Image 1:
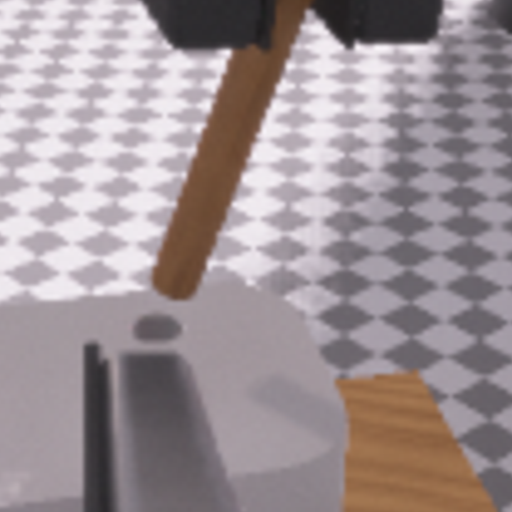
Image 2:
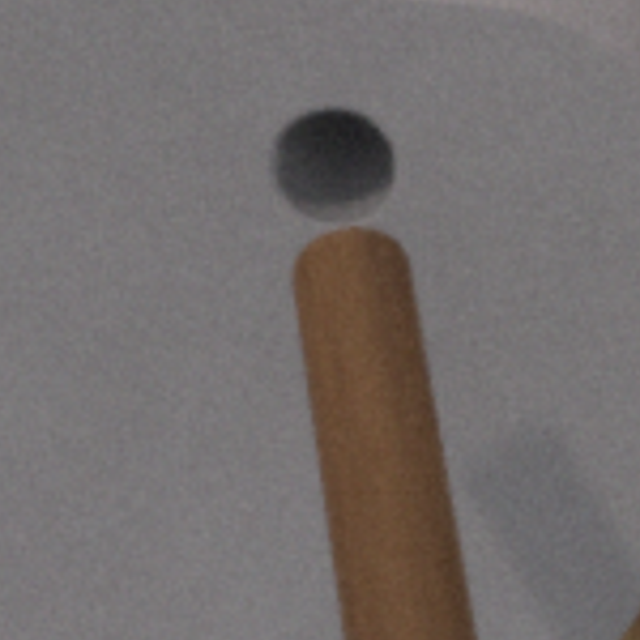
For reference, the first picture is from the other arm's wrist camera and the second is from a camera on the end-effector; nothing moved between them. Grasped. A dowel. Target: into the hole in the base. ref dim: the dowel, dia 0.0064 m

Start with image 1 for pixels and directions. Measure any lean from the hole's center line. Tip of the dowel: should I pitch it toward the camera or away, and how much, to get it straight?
Toward, 15°
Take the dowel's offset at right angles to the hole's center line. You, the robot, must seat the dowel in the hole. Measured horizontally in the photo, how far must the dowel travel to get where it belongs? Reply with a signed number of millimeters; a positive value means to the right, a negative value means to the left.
-2.5 mm
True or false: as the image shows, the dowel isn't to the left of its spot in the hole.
True
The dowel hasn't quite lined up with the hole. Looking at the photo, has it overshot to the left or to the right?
It has overshot to the right.
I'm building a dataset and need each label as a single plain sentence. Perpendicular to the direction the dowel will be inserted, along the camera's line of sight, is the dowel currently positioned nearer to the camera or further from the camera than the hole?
It is positioned nearer to the camera.
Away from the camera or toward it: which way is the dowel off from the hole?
toward
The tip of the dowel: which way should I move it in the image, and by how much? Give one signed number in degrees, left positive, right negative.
-16°
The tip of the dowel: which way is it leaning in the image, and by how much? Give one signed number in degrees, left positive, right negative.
16°
